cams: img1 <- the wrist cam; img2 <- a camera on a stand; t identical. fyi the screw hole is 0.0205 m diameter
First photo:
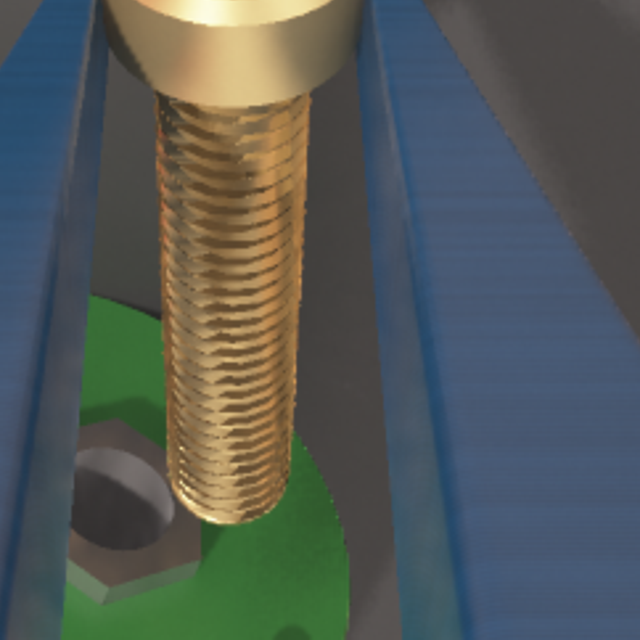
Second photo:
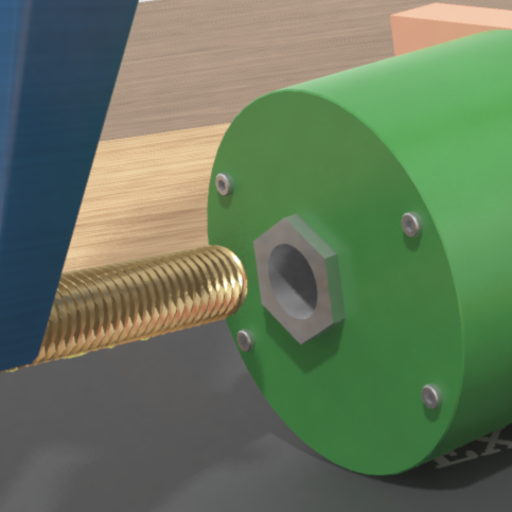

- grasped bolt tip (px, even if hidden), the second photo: [218, 281]
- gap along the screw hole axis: 11.7 mm
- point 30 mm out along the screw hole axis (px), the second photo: [197, 315]
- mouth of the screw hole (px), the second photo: [292, 281]
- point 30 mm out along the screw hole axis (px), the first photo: [166, 363]
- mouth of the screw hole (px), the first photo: [113, 497]
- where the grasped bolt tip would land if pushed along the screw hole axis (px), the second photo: [254, 269]
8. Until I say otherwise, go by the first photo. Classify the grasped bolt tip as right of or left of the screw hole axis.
right
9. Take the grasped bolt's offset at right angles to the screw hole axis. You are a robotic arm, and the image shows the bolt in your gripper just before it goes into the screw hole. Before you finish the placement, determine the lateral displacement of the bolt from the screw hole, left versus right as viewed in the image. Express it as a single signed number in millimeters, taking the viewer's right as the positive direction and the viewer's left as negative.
+15.7 mm
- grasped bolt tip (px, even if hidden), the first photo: [229, 471]
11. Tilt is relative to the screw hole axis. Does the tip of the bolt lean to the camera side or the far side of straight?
It leans to the far side, by 16°.
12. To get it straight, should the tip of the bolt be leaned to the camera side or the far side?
Lean it 16° to the camera side.
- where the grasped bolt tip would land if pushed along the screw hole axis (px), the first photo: [207, 520]
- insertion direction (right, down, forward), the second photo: [0.71, -0.23, 0.67]
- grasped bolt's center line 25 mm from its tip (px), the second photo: [158, 294]
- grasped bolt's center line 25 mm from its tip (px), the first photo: [230, 378]
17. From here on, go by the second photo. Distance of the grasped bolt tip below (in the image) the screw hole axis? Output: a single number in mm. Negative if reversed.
-6.5
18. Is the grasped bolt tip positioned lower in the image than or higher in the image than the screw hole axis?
higher
